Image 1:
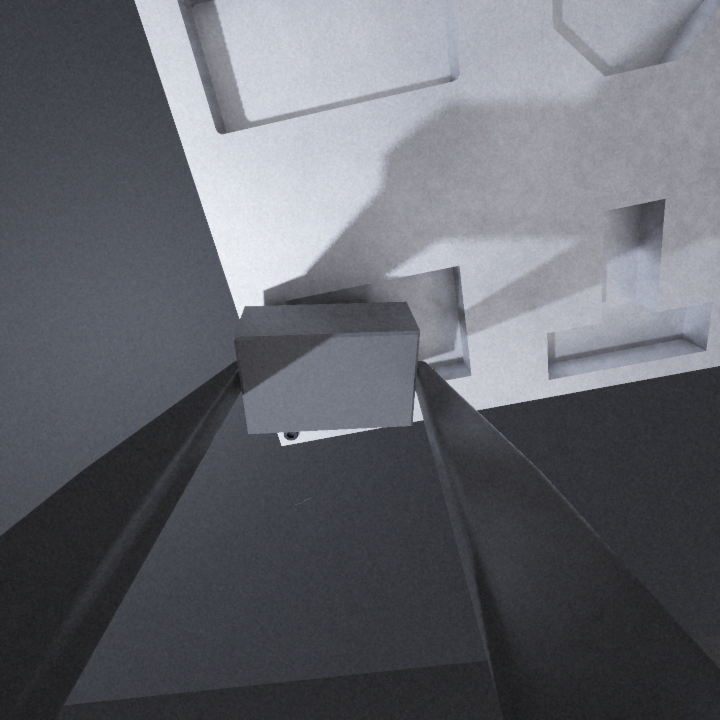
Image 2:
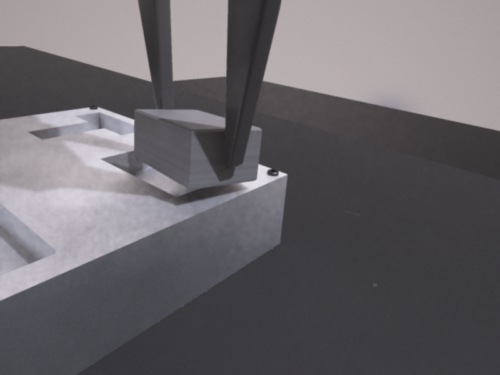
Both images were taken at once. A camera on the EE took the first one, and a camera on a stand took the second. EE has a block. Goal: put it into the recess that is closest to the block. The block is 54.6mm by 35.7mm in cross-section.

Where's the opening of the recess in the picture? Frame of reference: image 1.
[382, 339]
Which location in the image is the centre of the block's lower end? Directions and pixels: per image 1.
[328, 349]
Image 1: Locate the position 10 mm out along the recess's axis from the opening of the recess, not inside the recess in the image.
[383, 350]
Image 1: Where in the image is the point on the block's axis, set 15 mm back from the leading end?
[329, 370]
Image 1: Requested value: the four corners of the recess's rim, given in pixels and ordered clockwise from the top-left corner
[284, 301], [459, 265], [471, 375], [314, 405]
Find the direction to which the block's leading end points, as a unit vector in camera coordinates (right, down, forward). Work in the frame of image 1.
[-0.09, -0.49, 0.87]
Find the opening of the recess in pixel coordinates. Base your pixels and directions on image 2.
[170, 165]
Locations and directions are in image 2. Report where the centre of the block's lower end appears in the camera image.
[192, 169]
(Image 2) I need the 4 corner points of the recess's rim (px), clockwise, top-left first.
[99, 158], [165, 142], [242, 172], [176, 197]
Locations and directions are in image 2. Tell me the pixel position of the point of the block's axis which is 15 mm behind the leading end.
[194, 138]
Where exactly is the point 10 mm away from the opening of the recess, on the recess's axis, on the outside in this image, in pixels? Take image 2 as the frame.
[169, 147]
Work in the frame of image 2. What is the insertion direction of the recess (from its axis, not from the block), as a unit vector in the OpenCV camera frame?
[-0.06, 0.91, 0.41]
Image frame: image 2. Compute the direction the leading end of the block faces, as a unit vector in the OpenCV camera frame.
[-0.10, 0.95, 0.30]
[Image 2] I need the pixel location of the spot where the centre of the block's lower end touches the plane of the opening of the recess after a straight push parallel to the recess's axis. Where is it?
[192, 177]
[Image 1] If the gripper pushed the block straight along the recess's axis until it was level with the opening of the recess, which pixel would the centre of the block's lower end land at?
[328, 344]
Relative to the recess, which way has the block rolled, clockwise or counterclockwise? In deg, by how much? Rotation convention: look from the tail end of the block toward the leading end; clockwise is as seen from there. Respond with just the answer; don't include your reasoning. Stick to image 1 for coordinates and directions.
11° clockwise
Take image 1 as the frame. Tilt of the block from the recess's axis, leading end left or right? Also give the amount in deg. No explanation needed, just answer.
4° left
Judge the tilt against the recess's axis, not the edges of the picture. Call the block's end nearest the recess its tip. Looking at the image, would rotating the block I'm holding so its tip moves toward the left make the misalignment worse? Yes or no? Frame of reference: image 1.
Yes
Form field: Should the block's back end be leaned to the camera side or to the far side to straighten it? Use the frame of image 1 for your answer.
The back end should be leaned 6° to the camera side.
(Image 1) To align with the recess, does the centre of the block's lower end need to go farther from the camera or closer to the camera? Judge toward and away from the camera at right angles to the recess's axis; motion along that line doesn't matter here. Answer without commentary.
Closer
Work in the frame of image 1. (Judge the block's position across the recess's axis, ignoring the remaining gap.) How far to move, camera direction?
1.2 mm toward the camera.
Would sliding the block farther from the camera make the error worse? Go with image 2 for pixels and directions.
No
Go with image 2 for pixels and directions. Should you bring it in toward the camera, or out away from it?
Out away from it
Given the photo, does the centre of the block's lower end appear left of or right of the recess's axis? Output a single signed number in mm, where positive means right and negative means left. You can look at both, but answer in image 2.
10.9
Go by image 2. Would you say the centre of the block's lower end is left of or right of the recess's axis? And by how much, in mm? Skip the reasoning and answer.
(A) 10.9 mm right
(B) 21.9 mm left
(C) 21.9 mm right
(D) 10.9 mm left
A
